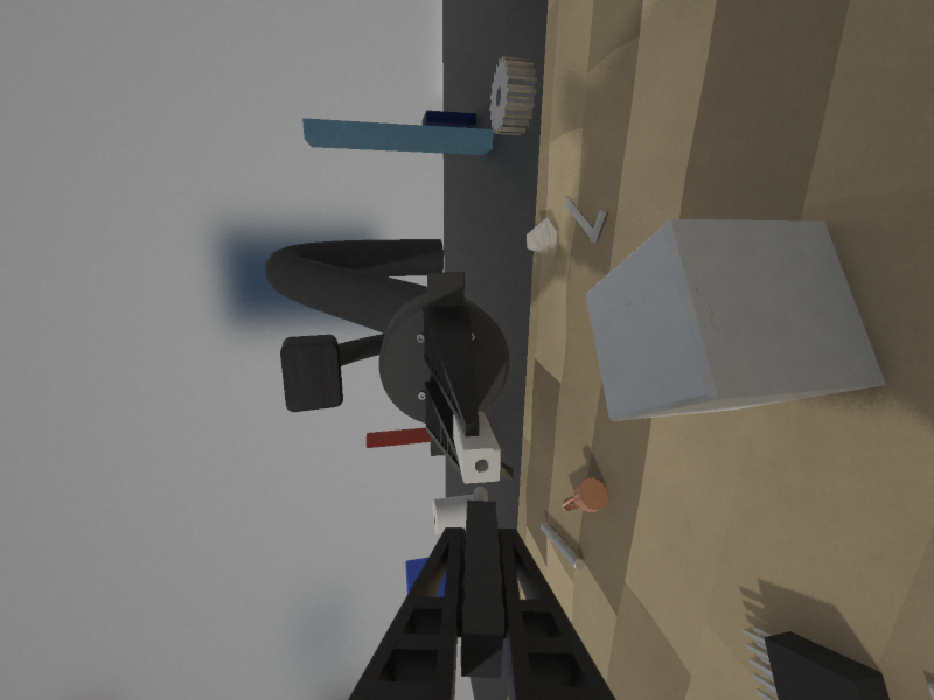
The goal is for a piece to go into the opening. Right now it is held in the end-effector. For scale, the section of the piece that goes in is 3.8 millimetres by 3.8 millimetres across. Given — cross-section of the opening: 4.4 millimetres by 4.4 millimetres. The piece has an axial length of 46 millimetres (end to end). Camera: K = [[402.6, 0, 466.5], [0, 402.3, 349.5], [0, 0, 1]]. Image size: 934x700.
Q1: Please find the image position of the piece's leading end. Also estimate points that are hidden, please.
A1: [480, 492]
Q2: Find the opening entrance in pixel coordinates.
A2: [481, 465]
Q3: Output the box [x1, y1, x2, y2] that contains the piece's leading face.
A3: [473, 486, 487, 498]
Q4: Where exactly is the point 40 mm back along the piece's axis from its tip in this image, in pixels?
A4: [481, 624]
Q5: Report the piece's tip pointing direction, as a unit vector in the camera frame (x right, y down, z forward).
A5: [0.03, -0.26, 0.96]
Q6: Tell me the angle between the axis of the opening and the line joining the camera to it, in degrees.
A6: 31.3 deg
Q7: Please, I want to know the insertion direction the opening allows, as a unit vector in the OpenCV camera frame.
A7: [-0.13, -0.24, 0.96]
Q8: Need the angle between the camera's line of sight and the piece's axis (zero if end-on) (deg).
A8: 34.7 deg
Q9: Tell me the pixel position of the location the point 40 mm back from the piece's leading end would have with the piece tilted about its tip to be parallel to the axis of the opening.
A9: [516, 618]
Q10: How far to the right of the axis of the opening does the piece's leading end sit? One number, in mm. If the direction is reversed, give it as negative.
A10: -2.7
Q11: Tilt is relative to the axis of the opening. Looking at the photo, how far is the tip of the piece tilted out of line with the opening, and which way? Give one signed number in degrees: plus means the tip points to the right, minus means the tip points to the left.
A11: 9.1°
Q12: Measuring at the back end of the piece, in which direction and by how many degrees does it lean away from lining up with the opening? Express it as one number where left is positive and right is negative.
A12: +9.1°
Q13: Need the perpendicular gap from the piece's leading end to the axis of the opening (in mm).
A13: 2.7 mm
